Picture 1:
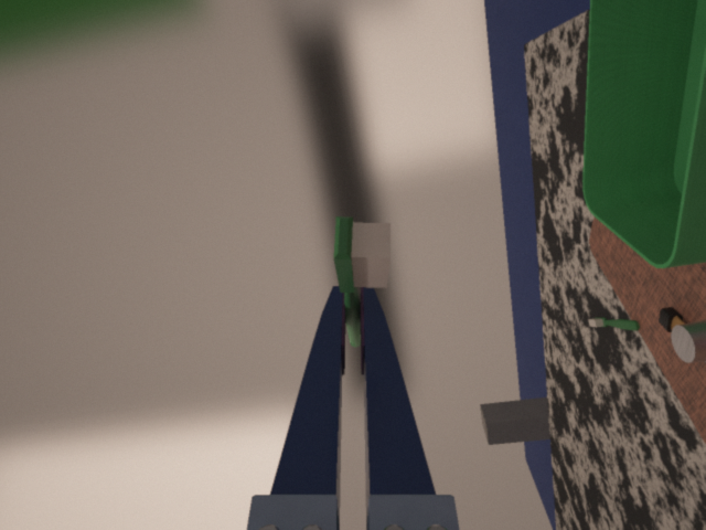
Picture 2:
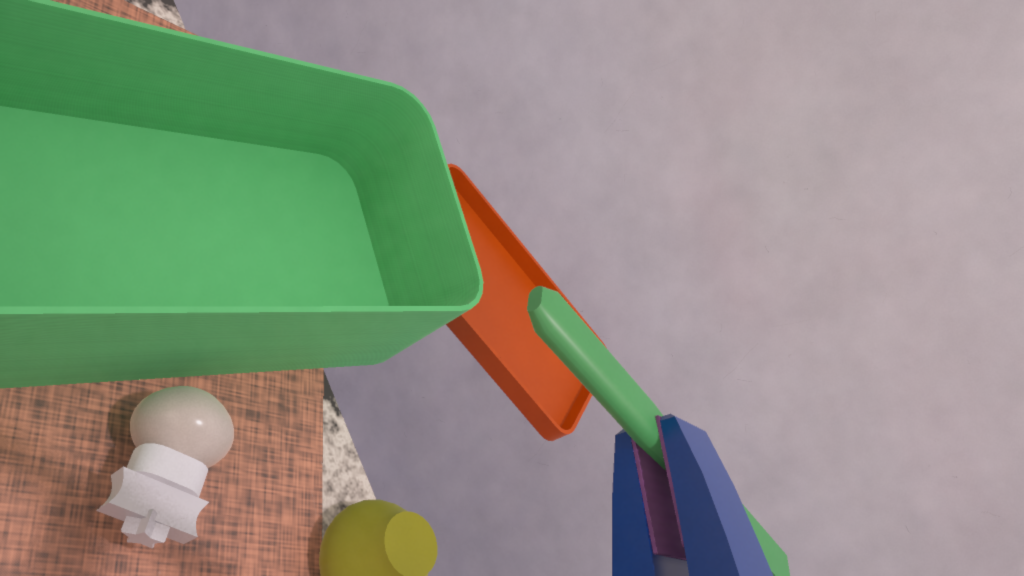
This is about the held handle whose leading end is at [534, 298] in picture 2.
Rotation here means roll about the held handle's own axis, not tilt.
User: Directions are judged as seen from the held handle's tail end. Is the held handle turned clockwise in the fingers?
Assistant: Yes
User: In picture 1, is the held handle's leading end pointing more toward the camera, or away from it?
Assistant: Away
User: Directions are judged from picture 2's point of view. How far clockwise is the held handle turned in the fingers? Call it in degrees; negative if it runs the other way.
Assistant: -2
